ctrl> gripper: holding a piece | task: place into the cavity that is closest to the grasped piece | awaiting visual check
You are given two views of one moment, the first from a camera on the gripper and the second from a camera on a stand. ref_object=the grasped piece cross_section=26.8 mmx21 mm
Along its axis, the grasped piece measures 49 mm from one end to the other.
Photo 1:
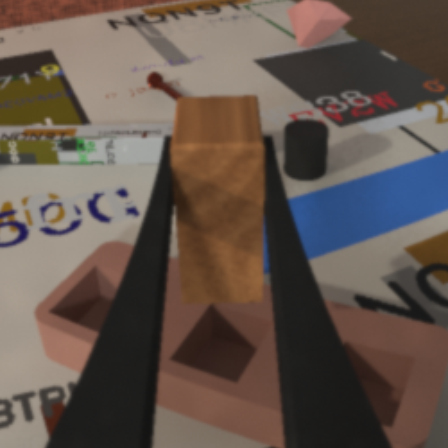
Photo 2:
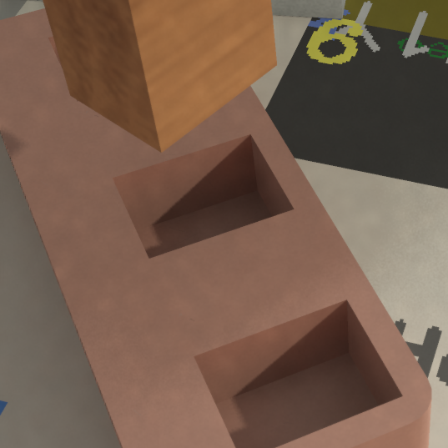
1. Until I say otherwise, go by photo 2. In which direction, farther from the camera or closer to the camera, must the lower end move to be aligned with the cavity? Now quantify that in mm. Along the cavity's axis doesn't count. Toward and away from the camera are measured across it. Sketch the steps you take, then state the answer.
Photo 2: lower end at (176, 84), cavity at (202, 193)
Photo 1: lower end at (222, 273), cavity at (223, 340)
Let g be the gap along the axis, d the offset away from photo 2's camera, and s the offset to the right in photo 2
s ≈ -1.0 mm
In photo 2 it looks 18.4 mm out along the axis: 0.7 g + 0.72 d = 18.4
In photo 1 it looks 19.1 mm out along the axis: 0.69 g - 0.46 d - 0.56 s = 19.1
Solving: g = 26.6 mm, d = -0.3 mm
Answer: 0.3 mm farther
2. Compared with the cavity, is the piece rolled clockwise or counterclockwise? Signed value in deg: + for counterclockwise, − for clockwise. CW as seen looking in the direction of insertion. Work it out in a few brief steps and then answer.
Across its lower end, its midline runs from (120, 124) to (228, 46)
Matched to the cavity, that would run from (102, 106) to (246, 63)
So it's rolled about 26° counterclockwise
Answer: 26
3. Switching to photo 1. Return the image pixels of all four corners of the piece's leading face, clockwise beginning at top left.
(189, 246), (254, 245), (258, 302), (186, 303)
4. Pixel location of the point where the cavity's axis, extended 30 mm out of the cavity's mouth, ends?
(220, 266)
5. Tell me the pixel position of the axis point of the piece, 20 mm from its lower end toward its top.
(220, 215)
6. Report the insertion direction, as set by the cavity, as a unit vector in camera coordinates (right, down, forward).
[0.03, 0.92, 0.38]
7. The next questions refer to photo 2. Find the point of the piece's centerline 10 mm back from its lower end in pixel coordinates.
(166, 35)
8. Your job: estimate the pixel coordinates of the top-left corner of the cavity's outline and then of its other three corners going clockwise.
(112, 178), (250, 134), (294, 209), (149, 258)
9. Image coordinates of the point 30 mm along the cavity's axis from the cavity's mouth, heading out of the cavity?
(179, 66)
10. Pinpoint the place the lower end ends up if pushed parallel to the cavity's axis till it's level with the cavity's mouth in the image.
(196, 195)
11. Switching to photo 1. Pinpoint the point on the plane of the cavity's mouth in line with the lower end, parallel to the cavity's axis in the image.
(224, 338)
